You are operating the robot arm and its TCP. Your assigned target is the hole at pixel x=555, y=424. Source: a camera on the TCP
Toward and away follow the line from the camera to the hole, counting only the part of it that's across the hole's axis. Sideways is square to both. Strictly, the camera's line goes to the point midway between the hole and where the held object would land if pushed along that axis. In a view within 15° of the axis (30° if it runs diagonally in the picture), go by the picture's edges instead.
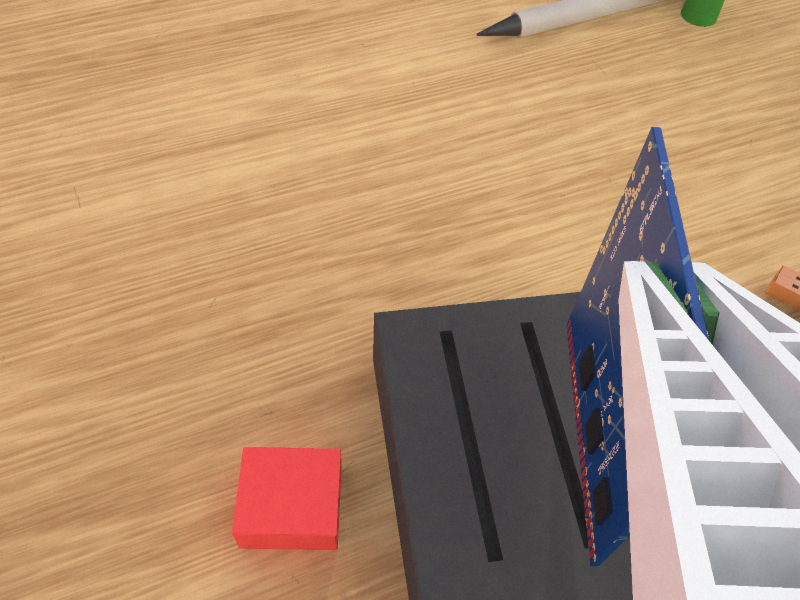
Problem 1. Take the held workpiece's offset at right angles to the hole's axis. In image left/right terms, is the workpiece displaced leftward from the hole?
No
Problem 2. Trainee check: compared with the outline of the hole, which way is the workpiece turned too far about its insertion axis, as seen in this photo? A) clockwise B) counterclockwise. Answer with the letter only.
A
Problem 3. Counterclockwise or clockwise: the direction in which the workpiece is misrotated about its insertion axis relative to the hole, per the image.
clockwise
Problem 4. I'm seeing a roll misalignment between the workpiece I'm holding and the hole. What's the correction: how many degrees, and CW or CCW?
11° CCW
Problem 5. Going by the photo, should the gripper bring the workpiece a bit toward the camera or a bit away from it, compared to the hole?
A bit away from the camera, 5.1 mm.
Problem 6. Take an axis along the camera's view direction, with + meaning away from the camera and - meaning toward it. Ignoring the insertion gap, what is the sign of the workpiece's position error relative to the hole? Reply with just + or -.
-
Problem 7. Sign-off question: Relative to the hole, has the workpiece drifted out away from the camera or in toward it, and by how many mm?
In toward the camera, 5.1 mm
